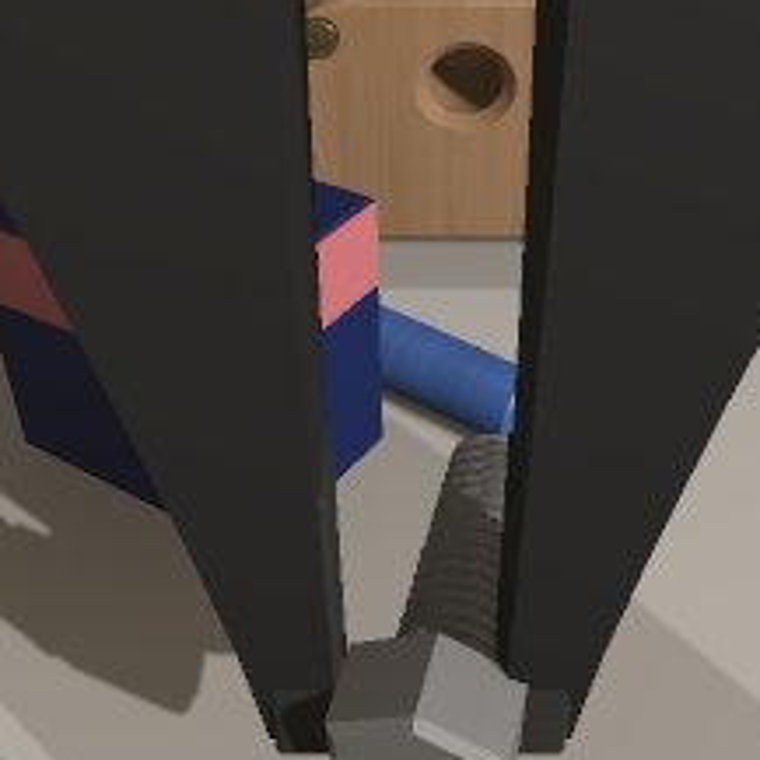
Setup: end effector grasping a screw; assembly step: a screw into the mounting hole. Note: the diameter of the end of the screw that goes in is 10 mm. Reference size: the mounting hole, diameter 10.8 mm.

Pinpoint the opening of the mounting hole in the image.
(465, 87)
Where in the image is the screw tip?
(499, 465)
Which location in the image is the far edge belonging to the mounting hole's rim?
(467, 119)
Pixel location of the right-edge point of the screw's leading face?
(547, 471)
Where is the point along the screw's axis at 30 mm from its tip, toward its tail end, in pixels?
(428, 725)
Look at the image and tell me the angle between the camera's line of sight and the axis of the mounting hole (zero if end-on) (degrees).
26 degrees
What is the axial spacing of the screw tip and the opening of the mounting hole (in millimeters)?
75.9 mm
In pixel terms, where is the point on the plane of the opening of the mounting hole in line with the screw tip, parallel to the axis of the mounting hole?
(475, 112)
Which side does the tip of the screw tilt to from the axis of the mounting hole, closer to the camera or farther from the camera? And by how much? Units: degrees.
Closer, 6 degrees
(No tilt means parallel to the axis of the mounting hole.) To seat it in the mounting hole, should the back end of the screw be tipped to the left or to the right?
right
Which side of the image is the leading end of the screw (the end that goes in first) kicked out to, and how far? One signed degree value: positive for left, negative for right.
-14°
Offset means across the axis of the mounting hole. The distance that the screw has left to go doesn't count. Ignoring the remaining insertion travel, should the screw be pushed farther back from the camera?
No.
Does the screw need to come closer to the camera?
Yes.
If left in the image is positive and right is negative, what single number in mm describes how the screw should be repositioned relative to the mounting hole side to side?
+1.1 mm
